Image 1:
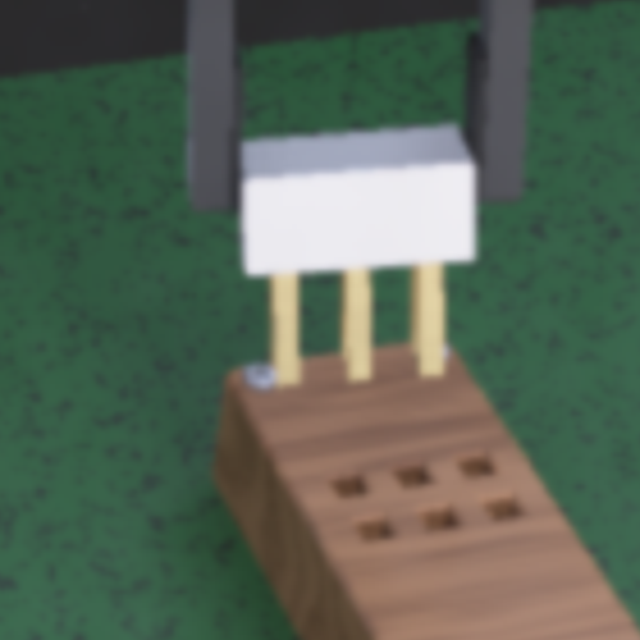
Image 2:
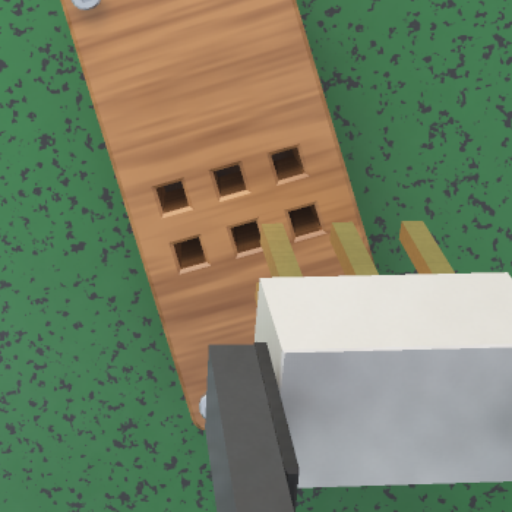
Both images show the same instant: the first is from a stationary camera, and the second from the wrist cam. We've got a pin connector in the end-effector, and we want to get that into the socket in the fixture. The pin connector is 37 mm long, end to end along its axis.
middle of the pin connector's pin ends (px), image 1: (356, 365)
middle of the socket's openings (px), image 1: (426, 495)
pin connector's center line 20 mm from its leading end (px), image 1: (354, 252)
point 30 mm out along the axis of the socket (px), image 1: (453, 359)
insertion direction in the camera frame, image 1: [0.00, 0.71, 0.70]
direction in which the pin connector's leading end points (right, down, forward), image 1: [0.10, 0.90, 0.42]
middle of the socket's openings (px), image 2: (238, 209)
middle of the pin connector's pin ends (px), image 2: (337, 260)
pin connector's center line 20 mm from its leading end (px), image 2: (371, 336)
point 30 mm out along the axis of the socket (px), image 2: (247, 250)
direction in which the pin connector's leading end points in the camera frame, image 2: [-0.04, -0.41, 0.91]
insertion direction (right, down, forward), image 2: [0.09, -0.09, 0.99]
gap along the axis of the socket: 0.026 m
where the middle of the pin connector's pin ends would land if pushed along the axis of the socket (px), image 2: (317, 224)
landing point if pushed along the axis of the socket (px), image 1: (335, 482)

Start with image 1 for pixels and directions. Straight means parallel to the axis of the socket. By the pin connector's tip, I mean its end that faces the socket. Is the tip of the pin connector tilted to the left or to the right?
The tip is tilted to the right.

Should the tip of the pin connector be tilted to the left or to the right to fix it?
The tip should be tilted to the left.

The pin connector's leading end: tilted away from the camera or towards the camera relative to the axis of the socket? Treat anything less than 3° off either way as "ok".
towards

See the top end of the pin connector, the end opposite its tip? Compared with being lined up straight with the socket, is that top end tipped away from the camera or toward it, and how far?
Away from the camera, 18 degrees.

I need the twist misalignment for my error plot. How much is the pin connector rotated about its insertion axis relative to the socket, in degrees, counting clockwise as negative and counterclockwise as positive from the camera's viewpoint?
-18°

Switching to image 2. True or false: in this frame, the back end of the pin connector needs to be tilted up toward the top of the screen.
True

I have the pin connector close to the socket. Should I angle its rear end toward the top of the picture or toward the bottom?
Top
